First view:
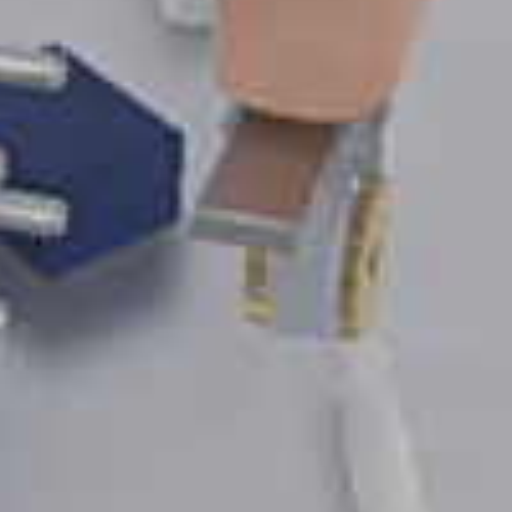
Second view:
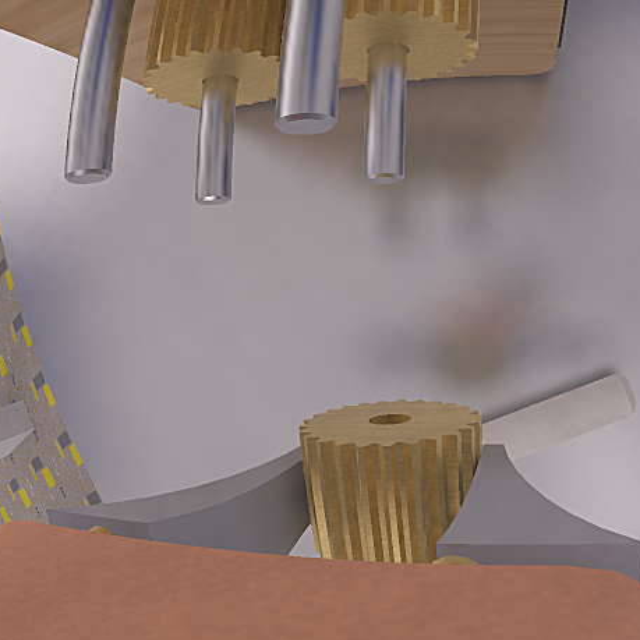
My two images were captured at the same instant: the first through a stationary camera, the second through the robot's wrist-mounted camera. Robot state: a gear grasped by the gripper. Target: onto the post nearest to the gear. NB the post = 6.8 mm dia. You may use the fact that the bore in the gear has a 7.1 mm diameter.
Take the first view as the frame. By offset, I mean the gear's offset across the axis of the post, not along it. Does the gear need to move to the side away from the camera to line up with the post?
Yes

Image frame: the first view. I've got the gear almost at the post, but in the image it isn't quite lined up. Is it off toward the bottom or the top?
top

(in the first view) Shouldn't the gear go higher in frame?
No

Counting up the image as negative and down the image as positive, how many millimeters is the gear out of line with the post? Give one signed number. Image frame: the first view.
-2.7 mm
